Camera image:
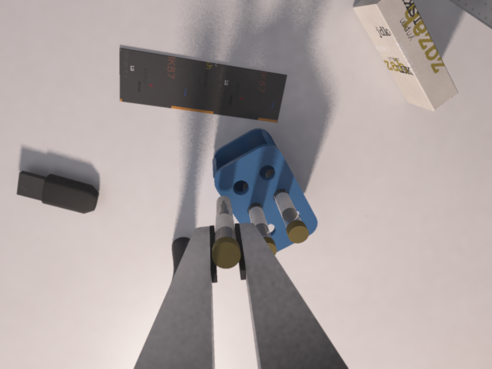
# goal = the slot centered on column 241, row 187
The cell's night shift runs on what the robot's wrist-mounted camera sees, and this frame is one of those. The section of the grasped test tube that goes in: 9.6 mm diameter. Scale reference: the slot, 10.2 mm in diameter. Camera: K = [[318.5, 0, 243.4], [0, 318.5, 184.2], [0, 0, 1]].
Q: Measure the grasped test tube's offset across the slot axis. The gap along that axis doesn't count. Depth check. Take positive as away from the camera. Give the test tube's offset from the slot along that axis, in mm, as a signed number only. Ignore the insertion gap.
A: +6.5

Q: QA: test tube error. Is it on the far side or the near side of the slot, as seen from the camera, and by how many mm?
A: Far side, 6.5 mm

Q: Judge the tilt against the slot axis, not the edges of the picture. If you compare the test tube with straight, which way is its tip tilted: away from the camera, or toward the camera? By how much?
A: Away from the camera, 14 degrees

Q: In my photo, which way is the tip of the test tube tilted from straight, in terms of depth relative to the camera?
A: Away from the camera

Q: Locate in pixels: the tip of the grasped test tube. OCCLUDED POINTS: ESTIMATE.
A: [223, 202]

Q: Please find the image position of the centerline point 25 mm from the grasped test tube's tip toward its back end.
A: [224, 213]

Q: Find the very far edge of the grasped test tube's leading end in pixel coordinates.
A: [224, 208]

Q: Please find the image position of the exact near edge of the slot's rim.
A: [240, 180]

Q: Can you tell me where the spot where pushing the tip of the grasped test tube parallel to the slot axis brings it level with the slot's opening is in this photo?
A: [223, 199]

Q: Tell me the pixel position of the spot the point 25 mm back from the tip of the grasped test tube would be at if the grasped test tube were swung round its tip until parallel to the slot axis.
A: [225, 223]

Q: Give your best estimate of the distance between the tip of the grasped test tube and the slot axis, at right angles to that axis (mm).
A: 14.3 mm
